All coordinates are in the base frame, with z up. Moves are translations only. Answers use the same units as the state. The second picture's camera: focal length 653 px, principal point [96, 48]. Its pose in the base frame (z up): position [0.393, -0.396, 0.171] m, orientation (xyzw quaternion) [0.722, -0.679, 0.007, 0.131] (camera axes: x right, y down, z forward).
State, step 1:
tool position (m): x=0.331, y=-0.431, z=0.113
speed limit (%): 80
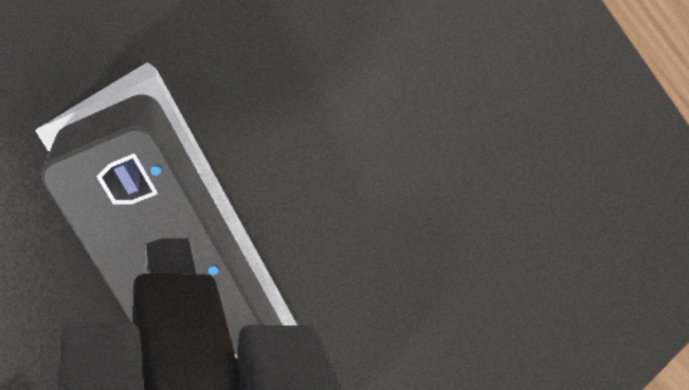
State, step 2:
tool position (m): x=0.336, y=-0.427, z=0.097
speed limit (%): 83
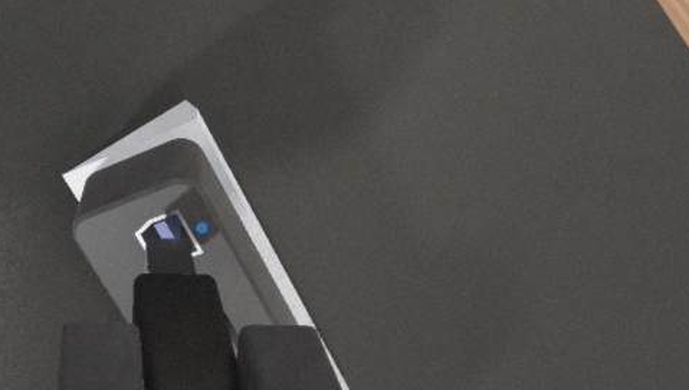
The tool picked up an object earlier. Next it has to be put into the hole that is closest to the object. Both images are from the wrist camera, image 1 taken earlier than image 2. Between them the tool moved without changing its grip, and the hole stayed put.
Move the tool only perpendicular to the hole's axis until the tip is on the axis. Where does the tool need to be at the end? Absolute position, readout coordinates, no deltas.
x=0.336, y=-0.427, z=0.097
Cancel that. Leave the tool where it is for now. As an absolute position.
x=0.336, y=-0.427, z=0.097
